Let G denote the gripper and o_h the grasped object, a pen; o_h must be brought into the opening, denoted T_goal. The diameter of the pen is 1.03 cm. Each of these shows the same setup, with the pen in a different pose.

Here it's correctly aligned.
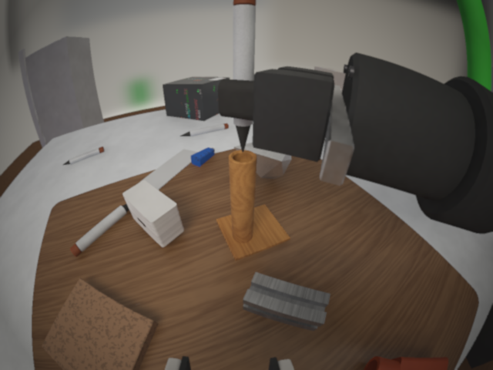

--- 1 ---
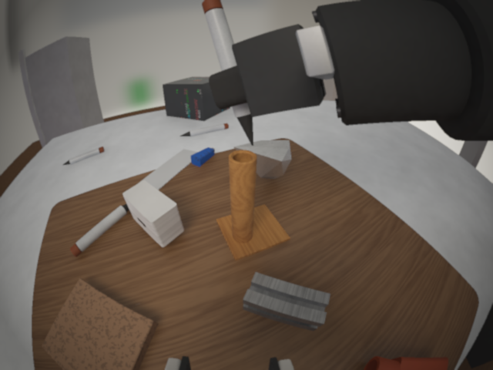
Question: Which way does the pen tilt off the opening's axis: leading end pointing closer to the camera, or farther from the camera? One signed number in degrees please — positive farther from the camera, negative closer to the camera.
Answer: -13
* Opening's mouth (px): [242, 156]
